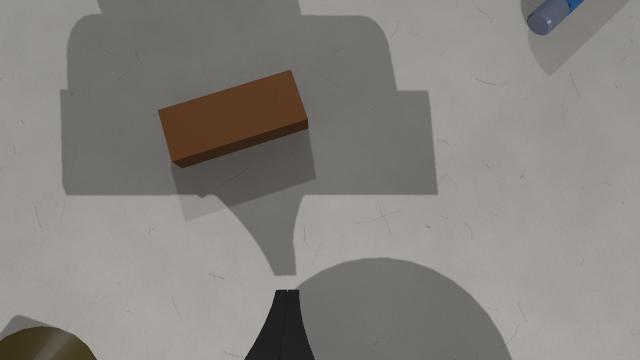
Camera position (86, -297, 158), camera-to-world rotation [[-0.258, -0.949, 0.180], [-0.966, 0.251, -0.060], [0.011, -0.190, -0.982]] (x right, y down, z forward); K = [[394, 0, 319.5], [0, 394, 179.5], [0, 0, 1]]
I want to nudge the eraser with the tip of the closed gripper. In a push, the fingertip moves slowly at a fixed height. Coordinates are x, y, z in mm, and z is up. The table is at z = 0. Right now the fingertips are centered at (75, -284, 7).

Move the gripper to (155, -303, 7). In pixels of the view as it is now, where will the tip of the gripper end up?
(284, 85)

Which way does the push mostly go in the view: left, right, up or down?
up

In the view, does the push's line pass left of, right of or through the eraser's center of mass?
Right of it

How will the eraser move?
It slides, and turns counterclockwise by about 35° (seen from above).
